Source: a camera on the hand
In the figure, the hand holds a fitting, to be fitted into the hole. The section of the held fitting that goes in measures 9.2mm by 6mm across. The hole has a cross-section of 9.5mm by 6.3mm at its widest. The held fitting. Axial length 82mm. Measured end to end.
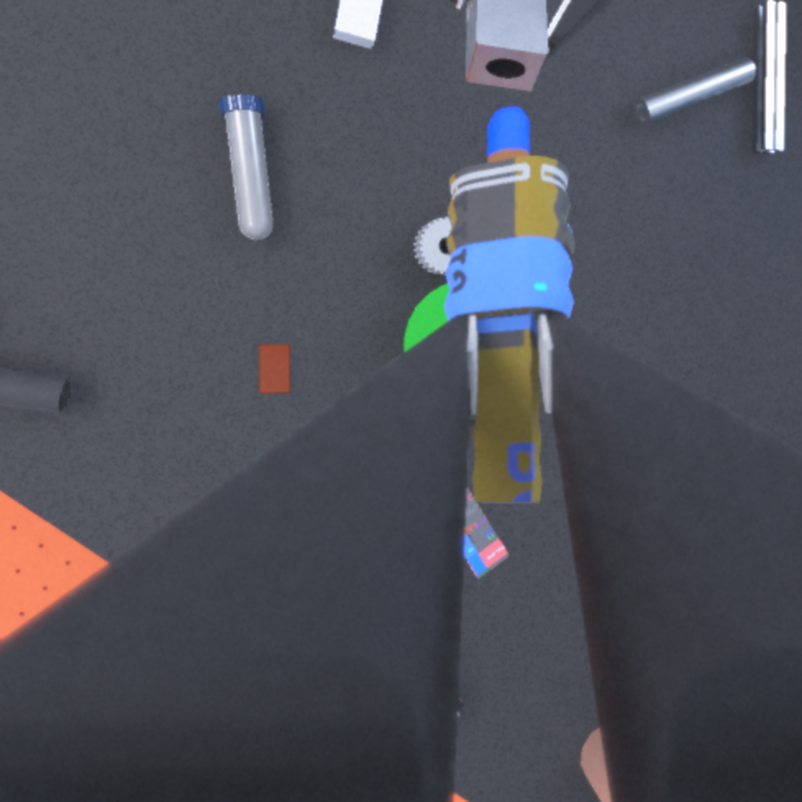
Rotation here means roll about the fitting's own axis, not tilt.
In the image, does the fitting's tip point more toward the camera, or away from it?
away
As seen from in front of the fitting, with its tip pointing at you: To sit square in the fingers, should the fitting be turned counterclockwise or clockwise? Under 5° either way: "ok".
counterclockwise
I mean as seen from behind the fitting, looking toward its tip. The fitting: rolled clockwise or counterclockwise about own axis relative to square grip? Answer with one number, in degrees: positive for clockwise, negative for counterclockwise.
-19.6
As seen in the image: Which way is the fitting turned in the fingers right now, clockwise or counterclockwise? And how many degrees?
counterclockwise, 19.6°
